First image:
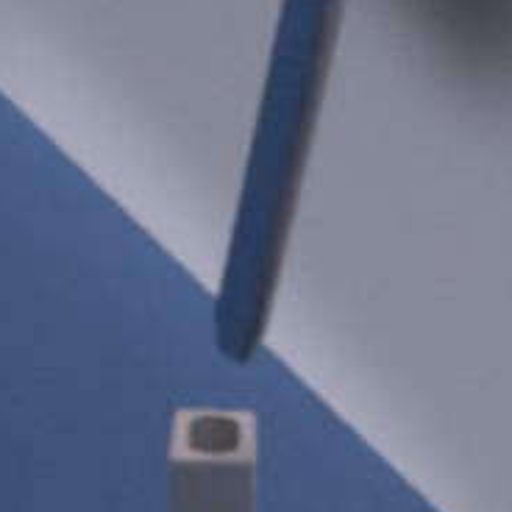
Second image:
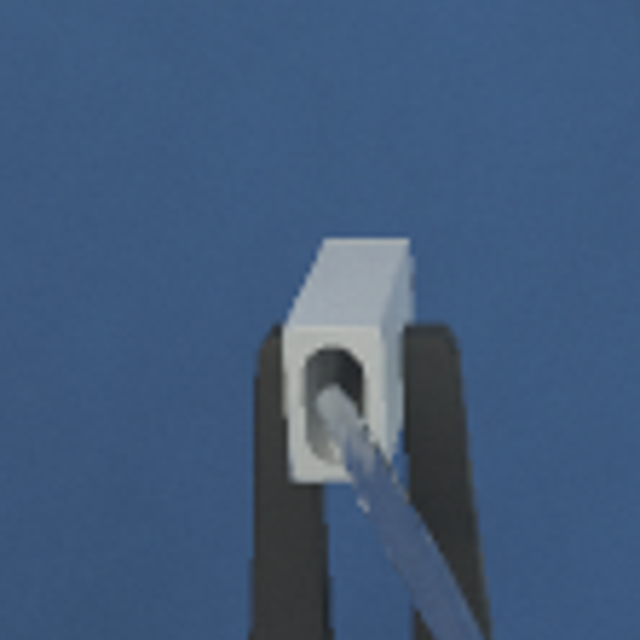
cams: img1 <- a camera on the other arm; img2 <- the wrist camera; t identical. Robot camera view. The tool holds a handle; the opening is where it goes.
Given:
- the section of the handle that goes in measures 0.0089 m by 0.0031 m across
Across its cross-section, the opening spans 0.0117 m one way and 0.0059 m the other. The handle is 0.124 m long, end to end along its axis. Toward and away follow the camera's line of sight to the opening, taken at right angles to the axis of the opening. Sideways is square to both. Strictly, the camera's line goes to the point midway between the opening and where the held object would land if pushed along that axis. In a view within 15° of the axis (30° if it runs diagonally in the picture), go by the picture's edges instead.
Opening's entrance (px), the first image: (213,434)
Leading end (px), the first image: (232,355)
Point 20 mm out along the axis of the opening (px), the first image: (216,255)
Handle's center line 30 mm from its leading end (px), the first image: (298,66)
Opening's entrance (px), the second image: (335,406)
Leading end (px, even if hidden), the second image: (345,422)
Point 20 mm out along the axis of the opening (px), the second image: (312,472)
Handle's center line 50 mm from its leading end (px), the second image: (417,561)
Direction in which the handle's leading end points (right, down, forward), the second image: [-0.25, -0.29, 0.92]
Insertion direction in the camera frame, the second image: [-0.05, -0.38, 0.92]
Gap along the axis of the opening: 9 mm
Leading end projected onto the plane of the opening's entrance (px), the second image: (354,394)
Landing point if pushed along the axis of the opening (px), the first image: (230,430)
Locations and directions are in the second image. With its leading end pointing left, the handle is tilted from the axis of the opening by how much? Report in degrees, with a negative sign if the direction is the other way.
9
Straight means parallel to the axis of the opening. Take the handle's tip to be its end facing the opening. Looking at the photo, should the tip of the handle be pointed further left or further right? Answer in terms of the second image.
It should be pointed further right.
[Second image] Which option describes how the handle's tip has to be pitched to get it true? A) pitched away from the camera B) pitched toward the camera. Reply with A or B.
B
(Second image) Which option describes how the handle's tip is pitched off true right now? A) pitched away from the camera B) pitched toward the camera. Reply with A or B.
A
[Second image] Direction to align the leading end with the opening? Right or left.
Left
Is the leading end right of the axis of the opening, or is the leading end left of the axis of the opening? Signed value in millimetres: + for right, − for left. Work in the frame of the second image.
1
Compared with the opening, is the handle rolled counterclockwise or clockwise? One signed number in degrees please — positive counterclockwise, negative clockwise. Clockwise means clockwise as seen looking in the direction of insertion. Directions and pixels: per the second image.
29
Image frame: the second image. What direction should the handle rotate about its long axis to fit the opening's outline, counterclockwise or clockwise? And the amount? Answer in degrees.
Clockwise, 29°
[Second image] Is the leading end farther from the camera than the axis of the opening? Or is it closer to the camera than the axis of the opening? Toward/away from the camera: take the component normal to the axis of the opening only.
Closer
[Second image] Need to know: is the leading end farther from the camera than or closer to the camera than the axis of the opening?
Closer
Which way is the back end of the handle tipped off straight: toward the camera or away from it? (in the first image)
The back end is tipped away from the camera.
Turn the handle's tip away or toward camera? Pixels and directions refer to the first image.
away
